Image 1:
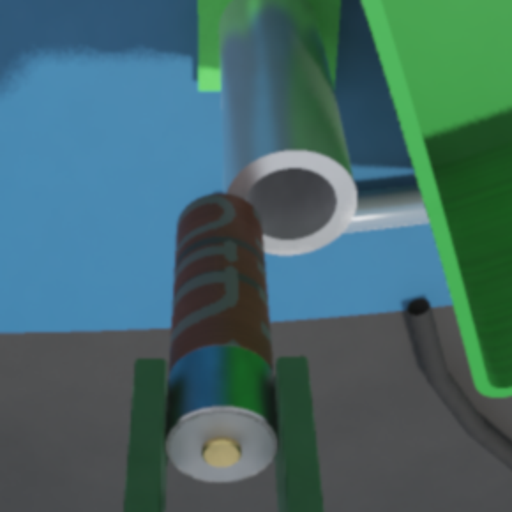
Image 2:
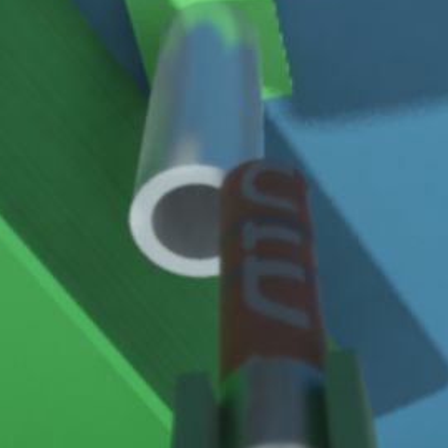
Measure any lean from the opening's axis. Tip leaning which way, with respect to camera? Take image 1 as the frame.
Away from the camera.
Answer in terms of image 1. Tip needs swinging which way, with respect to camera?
Toward the camera.
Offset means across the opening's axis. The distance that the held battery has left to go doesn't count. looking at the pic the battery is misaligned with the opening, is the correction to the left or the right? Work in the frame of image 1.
to the right
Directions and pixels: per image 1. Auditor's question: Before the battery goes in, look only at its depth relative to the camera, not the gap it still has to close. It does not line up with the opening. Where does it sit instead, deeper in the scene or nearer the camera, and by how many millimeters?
Deeper in the scene, 3 mm
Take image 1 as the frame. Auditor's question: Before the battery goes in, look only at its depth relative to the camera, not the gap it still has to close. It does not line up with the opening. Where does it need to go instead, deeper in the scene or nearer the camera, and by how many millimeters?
Nearer the camera, 3 mm
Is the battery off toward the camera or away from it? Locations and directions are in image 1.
away
